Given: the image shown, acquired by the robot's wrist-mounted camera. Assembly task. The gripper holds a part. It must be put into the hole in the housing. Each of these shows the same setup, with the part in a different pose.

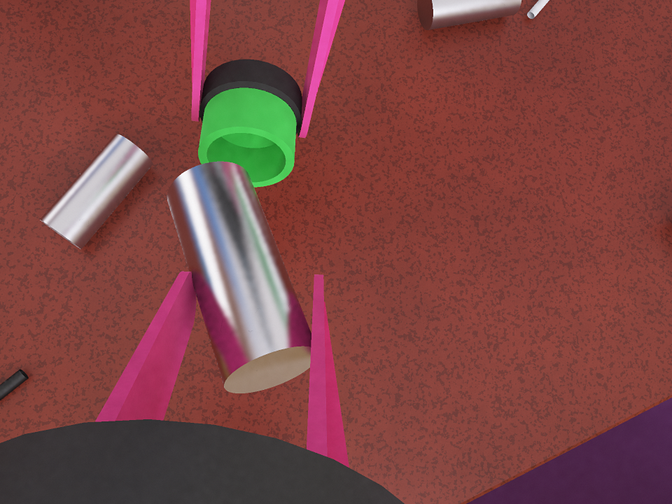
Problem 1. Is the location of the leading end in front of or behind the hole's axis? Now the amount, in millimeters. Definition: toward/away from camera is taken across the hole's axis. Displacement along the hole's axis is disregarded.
In front, 12 mm
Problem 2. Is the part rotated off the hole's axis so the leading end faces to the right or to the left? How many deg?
Left, 21°
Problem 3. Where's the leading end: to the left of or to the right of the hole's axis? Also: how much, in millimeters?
Left, 9 mm

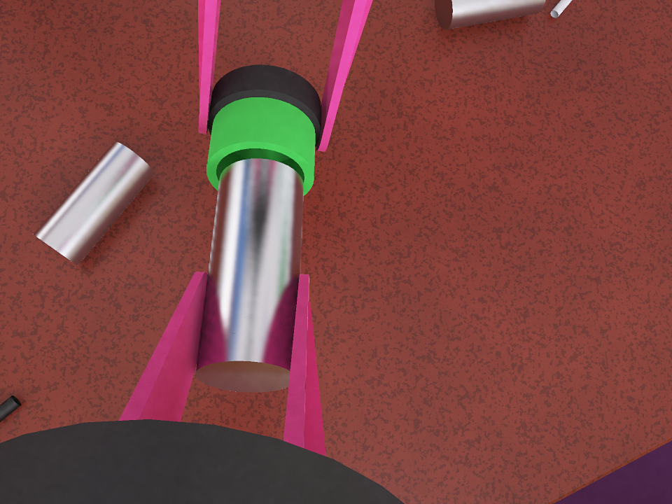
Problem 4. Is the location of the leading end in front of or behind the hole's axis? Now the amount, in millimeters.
0 mm
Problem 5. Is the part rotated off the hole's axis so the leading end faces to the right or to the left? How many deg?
0°
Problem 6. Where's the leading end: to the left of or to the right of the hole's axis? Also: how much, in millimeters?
Right, 1 mm
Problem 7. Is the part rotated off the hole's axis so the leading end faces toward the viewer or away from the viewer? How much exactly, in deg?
0°

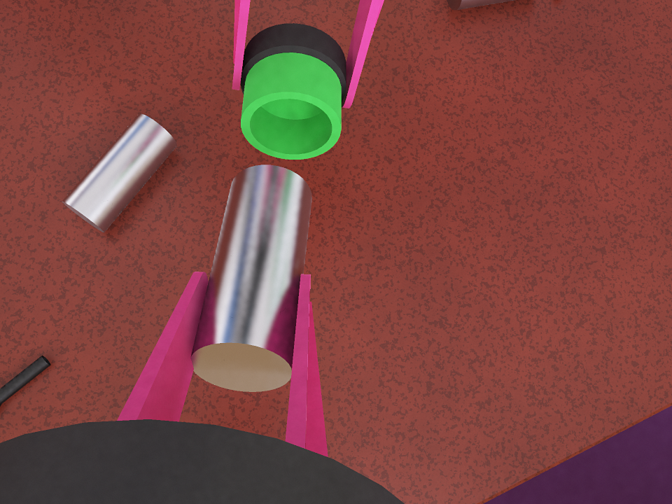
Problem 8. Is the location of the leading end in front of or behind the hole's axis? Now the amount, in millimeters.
Behind, 3 mm
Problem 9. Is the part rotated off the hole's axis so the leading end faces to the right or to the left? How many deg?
Right, 4°
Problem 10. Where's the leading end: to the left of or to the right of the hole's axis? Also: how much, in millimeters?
Left, 4 mm
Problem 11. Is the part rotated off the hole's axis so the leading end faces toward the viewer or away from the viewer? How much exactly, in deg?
Away, 9°

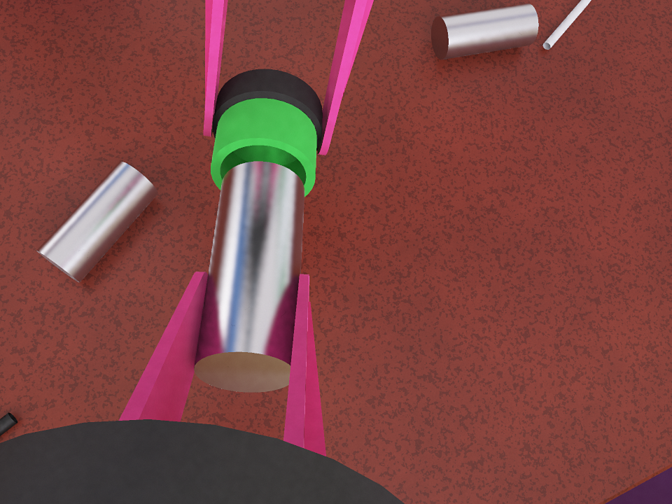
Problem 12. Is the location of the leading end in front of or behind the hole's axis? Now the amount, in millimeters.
0 mm
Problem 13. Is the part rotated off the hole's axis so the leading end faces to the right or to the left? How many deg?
0°
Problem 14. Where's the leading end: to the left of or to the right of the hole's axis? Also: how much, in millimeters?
0 mm
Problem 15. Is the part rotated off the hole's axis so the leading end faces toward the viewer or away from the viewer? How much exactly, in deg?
0°

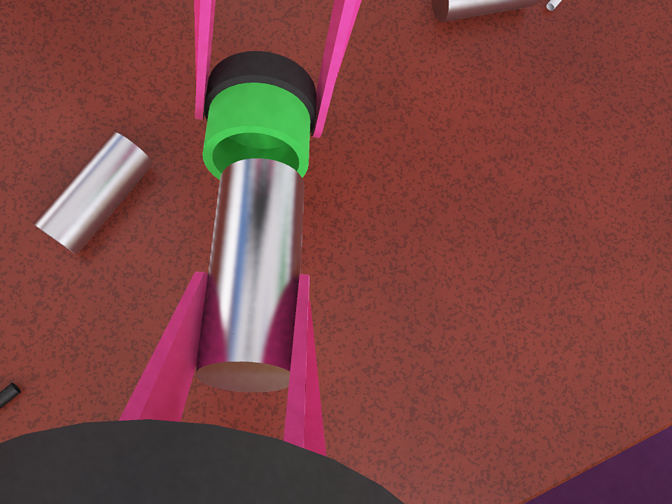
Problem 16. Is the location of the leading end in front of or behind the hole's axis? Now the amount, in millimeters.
In front, 1 mm
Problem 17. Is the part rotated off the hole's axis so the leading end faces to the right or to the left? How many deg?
0°
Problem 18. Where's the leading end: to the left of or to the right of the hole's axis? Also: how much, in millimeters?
Right, 2 mm
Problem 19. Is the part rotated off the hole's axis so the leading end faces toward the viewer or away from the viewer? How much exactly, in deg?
0°
